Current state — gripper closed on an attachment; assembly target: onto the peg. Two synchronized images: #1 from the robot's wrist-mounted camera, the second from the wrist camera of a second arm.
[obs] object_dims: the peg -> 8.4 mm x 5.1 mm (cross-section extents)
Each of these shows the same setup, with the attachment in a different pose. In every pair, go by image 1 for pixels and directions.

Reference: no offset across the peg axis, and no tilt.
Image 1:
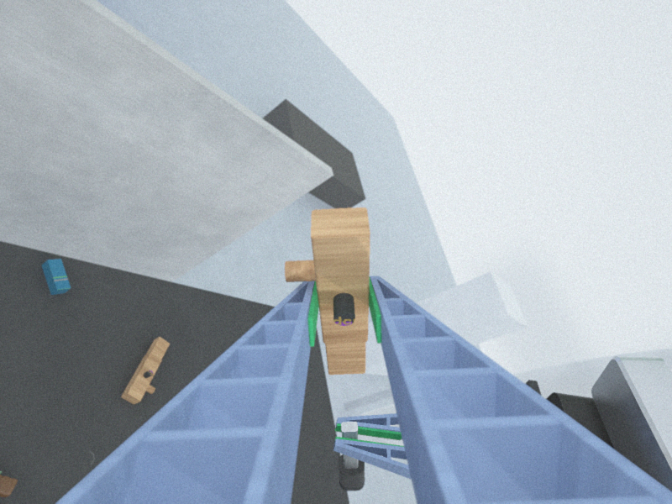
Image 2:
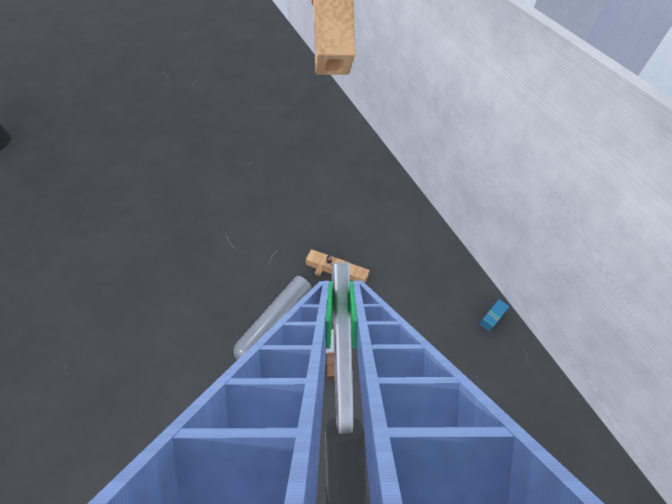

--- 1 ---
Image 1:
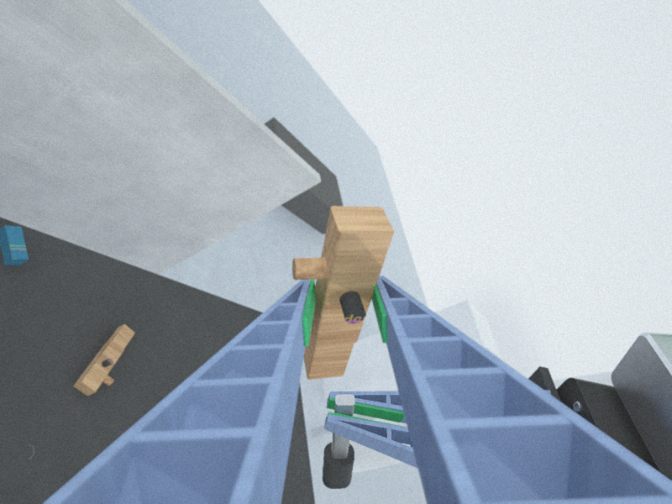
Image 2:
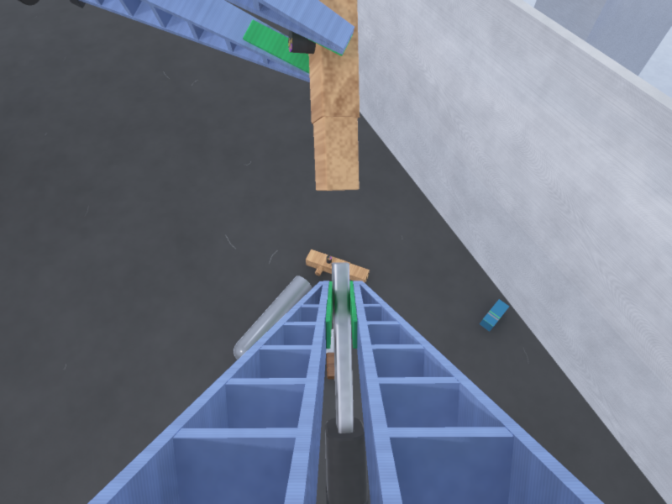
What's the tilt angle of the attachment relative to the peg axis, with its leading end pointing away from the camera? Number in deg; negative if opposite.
0
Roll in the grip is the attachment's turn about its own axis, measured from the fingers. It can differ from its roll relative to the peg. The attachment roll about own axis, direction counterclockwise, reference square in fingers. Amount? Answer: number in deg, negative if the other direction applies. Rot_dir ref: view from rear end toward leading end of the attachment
11
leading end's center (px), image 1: x=323, y=365

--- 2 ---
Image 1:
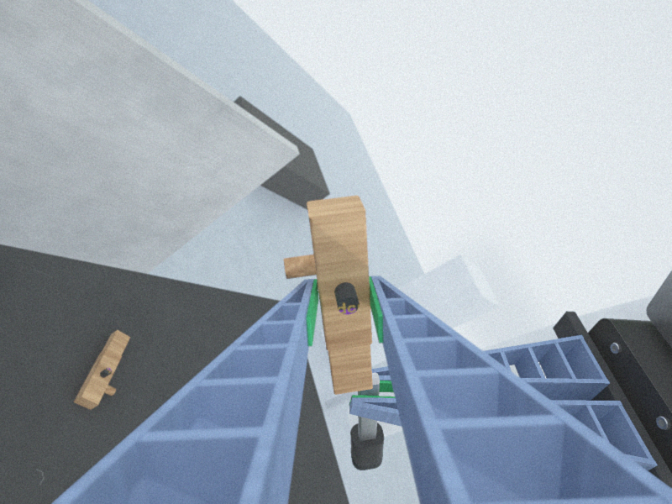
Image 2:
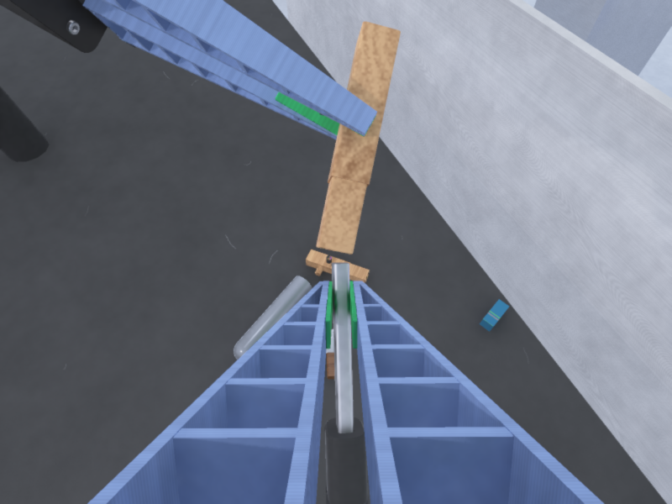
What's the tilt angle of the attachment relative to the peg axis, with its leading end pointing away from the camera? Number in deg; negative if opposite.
-13
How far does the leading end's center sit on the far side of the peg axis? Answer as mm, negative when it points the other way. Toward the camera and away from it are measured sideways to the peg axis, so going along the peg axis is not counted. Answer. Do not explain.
-2.7
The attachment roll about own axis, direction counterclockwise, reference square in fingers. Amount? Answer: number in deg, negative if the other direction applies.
7
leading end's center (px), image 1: x=351, y=380

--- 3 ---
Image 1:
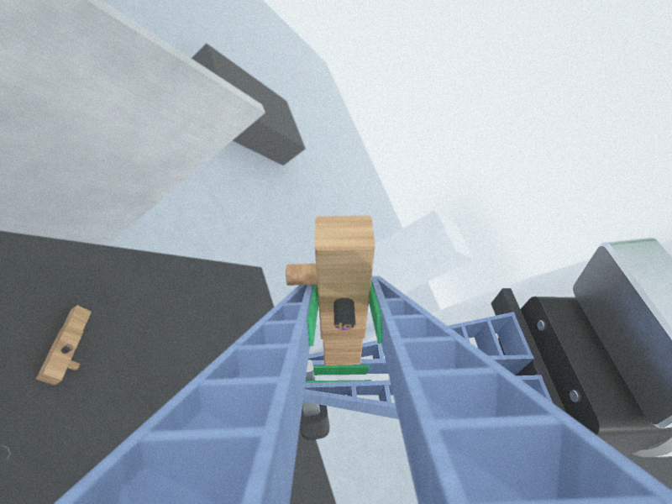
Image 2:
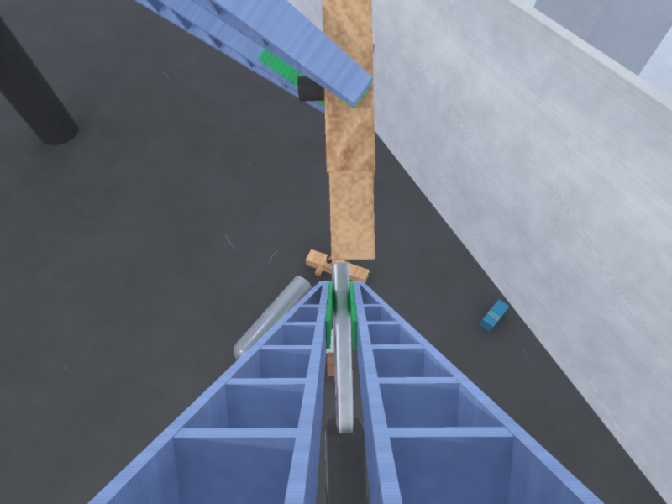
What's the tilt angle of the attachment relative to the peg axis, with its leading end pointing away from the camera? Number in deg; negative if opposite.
0
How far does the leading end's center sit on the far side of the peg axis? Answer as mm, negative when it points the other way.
3.2
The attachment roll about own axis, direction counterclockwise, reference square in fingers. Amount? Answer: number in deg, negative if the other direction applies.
0
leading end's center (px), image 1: x=341, y=352

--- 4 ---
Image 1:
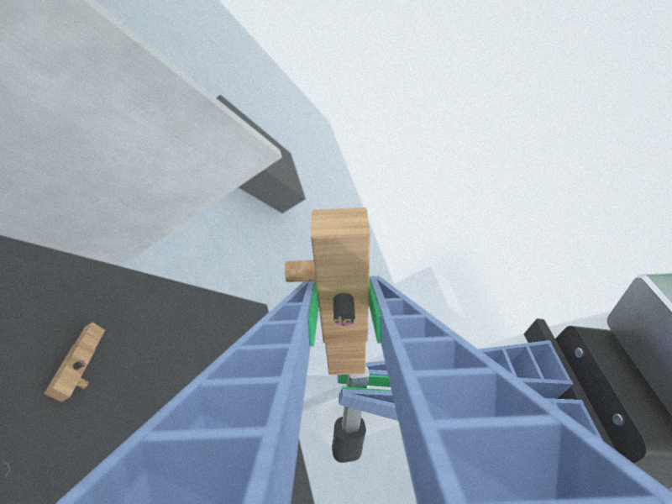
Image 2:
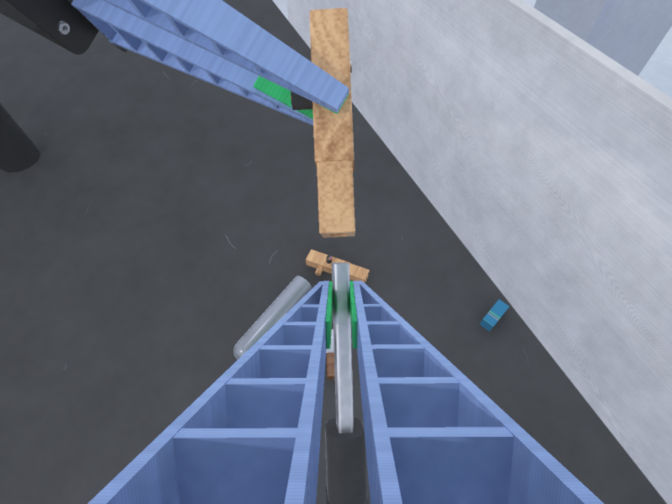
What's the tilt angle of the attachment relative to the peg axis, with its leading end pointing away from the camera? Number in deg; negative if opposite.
2
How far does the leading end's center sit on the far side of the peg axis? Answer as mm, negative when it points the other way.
-1.6
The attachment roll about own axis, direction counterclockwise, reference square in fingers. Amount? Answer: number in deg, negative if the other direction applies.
0
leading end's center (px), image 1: x=346, y=361

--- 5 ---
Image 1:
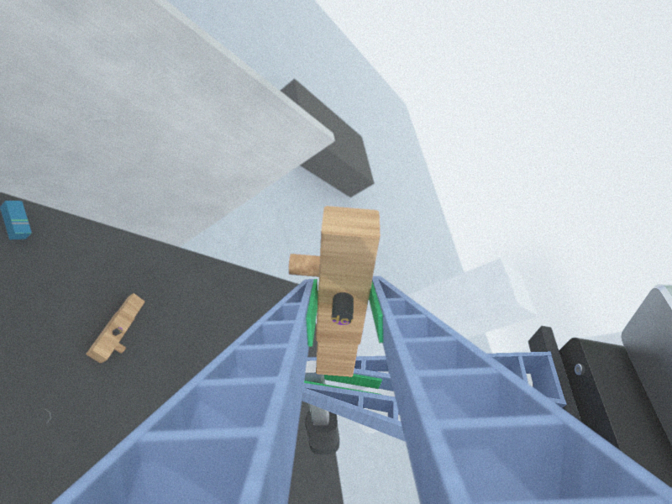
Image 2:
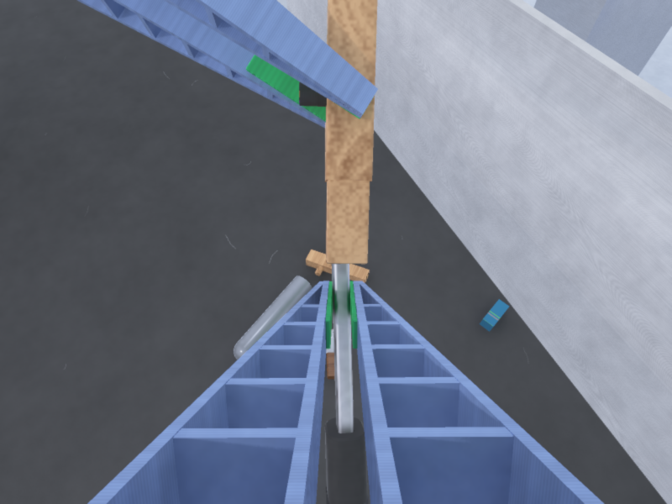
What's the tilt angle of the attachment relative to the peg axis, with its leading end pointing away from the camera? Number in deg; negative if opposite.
-1
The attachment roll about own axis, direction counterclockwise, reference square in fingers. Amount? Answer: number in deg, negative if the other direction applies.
-4
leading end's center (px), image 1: x=335, y=362
